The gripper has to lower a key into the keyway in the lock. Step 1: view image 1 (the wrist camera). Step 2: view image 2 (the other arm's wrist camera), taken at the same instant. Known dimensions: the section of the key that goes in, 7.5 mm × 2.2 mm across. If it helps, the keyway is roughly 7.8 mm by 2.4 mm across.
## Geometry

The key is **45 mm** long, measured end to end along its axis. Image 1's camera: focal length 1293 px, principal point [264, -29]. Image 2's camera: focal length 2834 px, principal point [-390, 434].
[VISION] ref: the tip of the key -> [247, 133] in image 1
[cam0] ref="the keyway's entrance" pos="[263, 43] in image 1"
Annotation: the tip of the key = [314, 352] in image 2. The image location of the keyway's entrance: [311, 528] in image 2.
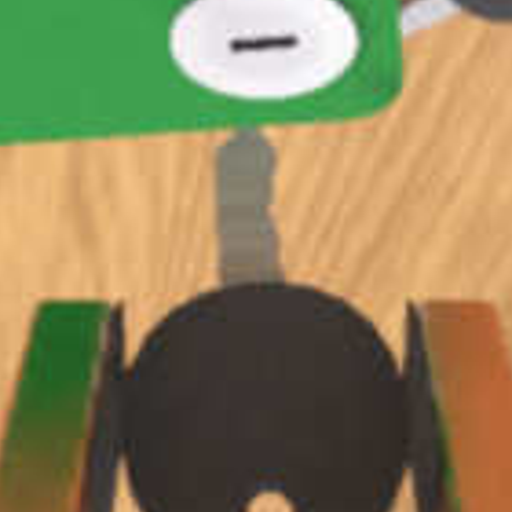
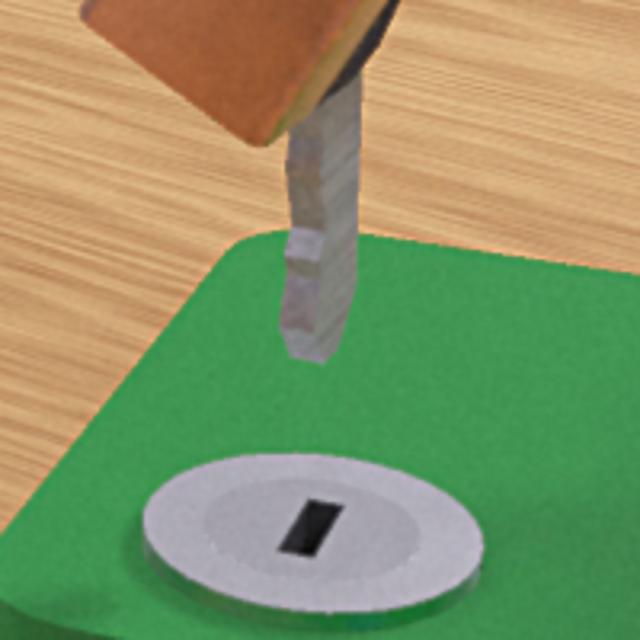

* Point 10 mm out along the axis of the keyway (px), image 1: [263, 116]
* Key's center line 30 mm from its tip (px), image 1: [263, 406]
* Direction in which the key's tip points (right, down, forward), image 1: [-0.06, -0.77, 0.63]
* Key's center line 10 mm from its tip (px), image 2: [318, 206]
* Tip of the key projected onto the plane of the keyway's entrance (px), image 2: [300, 511]
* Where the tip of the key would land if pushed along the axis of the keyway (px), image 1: [248, 51]

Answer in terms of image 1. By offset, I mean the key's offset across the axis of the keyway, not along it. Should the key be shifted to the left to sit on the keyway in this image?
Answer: No

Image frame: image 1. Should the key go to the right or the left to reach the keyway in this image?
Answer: The right

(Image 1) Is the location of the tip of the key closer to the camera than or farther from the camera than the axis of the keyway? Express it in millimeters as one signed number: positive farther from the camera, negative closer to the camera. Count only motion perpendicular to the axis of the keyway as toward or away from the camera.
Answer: 1

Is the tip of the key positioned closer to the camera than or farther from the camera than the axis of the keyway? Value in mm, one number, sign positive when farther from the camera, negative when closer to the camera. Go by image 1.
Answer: 1

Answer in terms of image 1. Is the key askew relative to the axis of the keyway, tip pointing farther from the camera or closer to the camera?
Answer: Closer

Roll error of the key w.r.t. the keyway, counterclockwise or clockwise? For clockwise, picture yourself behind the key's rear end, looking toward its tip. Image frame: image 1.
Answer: Clockwise

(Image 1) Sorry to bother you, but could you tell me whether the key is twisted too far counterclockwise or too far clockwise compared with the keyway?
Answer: Clockwise

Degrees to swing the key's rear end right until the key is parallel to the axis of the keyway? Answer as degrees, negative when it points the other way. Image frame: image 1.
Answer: -3

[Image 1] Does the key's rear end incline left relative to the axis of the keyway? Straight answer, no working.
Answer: No

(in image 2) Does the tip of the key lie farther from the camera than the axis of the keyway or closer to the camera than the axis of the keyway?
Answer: Farther

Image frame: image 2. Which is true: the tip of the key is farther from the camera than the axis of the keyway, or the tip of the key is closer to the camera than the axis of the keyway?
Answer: Farther
